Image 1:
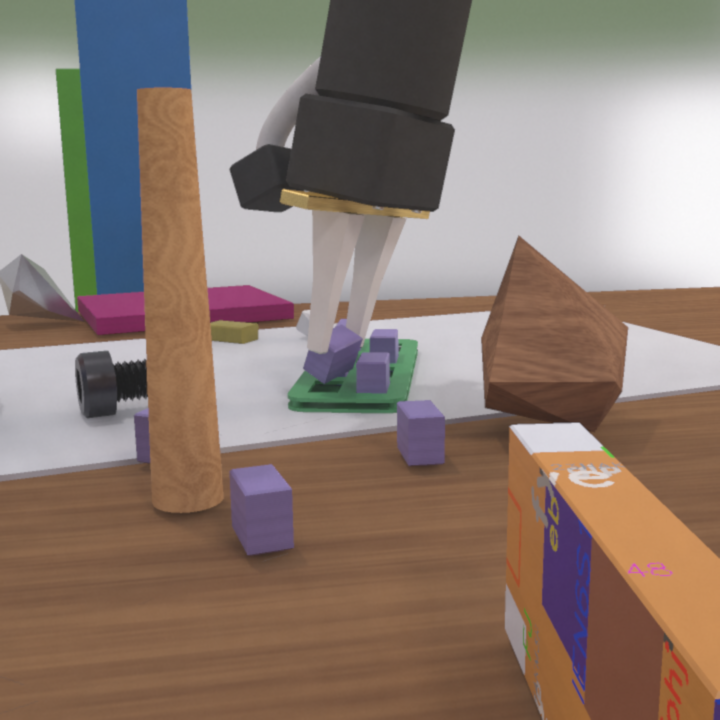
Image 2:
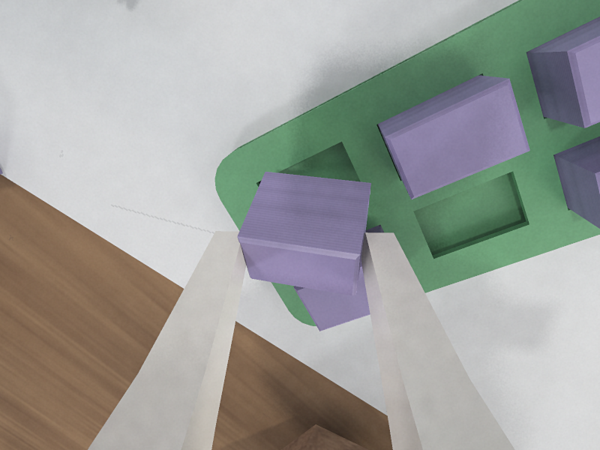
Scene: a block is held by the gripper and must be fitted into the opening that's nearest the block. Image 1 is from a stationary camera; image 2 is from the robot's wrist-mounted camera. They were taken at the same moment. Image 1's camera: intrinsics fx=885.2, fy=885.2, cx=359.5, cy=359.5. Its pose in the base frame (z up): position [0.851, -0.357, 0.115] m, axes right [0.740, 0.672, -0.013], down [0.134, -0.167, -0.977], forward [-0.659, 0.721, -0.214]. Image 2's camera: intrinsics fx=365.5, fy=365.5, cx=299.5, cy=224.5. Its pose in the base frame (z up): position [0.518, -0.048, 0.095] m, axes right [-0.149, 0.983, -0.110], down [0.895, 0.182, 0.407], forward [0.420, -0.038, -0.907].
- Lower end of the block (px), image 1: [327, 370]
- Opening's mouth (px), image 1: [326, 386]
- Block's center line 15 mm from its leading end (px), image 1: [335, 345]
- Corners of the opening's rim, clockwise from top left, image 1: [315, 380], [344, 381], [337, 392], [307, 392]
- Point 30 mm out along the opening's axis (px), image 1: [324, 327]
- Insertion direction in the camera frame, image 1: [0.01, 0.98, 0.21]
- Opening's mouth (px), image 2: [310, 189]
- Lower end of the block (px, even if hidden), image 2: [318, 197]
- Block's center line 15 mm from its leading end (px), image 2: [304, 248]
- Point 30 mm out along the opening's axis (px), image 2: [297, 242]
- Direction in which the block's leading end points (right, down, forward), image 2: [0.23, -0.75, 0.62]
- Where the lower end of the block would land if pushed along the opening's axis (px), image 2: [320, 187]
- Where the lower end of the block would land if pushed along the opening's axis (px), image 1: [328, 385]
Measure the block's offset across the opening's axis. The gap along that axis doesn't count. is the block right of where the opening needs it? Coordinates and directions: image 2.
yes
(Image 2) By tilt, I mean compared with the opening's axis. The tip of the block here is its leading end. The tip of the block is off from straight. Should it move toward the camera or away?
away
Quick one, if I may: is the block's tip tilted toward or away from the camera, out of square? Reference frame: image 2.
Toward
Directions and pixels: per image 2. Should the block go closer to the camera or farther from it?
Farther
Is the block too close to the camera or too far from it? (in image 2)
Too close
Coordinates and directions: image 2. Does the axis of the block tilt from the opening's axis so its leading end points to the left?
No
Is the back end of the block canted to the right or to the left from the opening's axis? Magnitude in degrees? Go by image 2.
2 degrees left
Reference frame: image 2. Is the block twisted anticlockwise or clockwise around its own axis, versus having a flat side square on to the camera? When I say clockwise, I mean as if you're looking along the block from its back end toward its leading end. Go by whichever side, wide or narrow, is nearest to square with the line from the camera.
Anticlockwise
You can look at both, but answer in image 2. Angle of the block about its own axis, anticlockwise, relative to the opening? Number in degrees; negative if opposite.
-28
